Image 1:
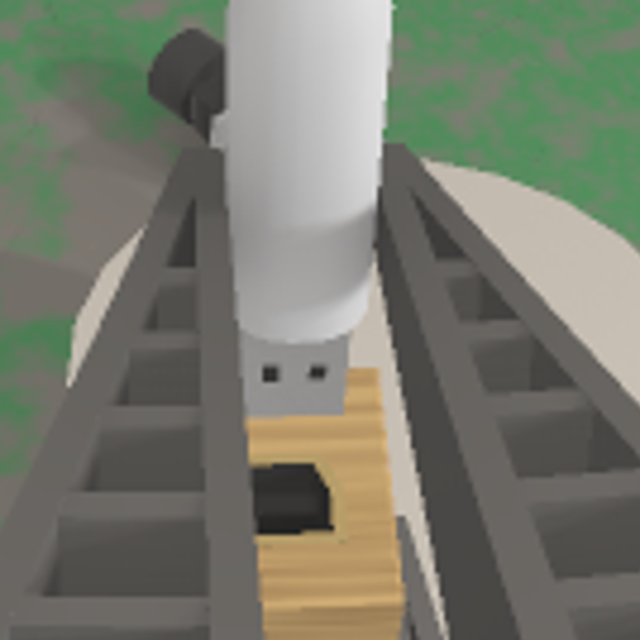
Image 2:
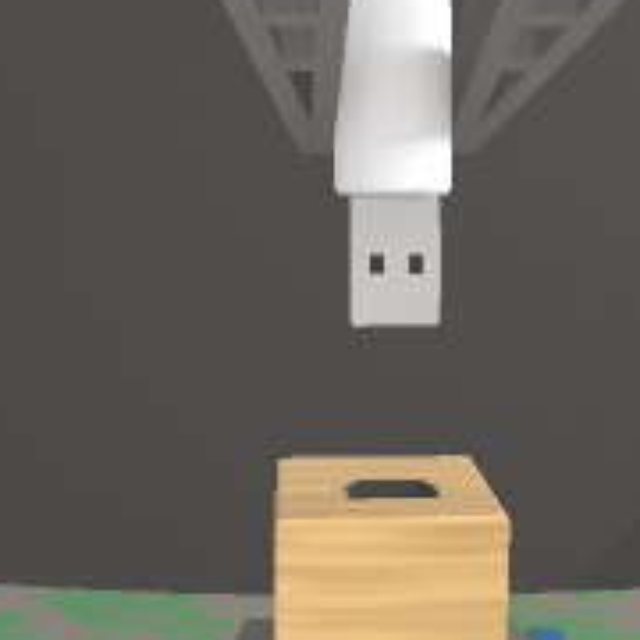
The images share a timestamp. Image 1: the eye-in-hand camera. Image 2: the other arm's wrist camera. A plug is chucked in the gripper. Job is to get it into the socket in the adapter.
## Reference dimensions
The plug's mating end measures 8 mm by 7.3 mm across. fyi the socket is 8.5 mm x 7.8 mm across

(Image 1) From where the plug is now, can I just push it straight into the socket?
Yes. It's lined up and straight, so slide it straight in.
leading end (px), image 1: (289, 384)
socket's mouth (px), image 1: (280, 498)
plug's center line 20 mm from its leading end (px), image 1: (299, 212)
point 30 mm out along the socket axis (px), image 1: (294, 268)
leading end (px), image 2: (392, 321)
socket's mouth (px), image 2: (390, 489)
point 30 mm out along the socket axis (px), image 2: (391, 171)
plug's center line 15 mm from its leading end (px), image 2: (392, 160)
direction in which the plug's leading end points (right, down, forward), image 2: [0.00, 1.00, -0.09]
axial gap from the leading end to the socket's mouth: 16.0 mm
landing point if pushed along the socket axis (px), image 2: (392, 489)
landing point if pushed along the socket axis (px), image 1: (282, 498)
